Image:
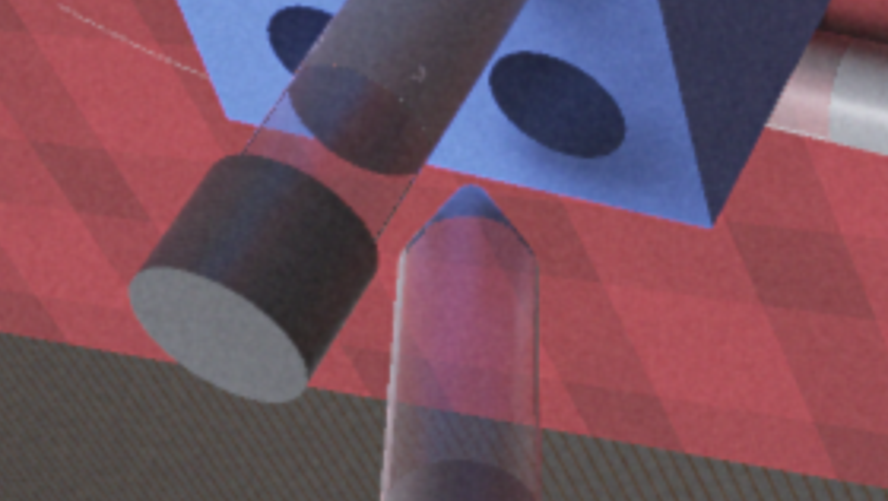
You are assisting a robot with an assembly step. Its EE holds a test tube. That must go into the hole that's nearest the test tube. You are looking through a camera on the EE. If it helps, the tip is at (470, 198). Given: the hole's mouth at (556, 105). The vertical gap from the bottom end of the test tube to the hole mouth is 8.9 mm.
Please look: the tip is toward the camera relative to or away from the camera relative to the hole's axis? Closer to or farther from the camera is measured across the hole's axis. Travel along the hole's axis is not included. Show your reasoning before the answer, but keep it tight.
Tip at (470, 198), hole at (556, 105)
Gap along the axis ≈ 8.9 mm
Pushed straight in, it lands at (510, 132)
Its miss has a component of 47.4 px away from the camera
Scale that way ≈ 5.65 px/mm
Offset = 47.4 / 5.65 = 8.4 mm
=> Away
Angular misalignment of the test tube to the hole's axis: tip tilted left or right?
Left
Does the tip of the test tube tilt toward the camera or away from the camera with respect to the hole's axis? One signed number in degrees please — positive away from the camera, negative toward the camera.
+26
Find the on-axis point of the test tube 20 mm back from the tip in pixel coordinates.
(466, 328)
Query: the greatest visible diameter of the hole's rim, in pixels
150 px
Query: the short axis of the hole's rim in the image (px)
85 px
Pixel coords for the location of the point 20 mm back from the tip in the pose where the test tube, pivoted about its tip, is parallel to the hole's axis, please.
(375, 355)
